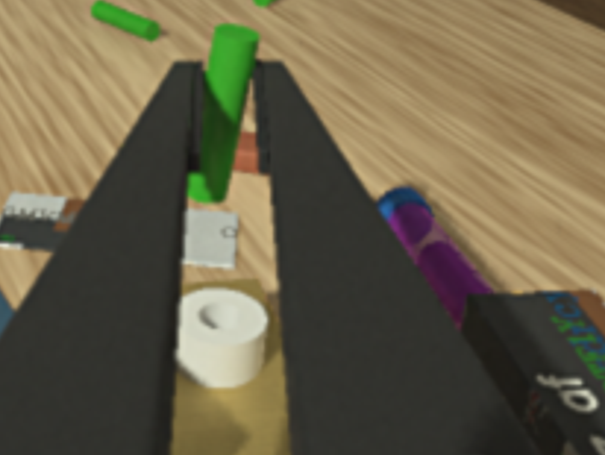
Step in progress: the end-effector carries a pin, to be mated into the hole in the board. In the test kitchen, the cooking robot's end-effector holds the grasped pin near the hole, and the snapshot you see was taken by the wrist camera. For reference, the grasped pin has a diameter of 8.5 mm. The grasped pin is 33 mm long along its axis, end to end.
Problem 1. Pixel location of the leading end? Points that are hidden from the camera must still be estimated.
(205, 192)

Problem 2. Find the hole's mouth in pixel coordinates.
(220, 315)

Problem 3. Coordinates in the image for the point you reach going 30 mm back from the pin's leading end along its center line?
(234, 46)

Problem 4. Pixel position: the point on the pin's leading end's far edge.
(206, 182)

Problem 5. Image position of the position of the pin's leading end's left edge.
(183, 188)

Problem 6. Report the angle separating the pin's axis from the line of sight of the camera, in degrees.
62°

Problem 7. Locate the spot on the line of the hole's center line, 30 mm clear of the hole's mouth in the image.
(233, 180)

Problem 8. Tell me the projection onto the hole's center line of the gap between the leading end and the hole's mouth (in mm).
27.1 mm

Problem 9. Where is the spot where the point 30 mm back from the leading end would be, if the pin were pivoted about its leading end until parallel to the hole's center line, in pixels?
(217, 44)

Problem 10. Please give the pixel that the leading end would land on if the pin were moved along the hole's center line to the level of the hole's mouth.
(195, 314)

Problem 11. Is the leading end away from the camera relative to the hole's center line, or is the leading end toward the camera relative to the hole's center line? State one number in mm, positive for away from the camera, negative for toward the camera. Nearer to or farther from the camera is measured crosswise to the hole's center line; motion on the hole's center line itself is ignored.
-0.2

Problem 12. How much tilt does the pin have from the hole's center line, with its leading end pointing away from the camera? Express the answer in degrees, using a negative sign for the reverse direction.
0
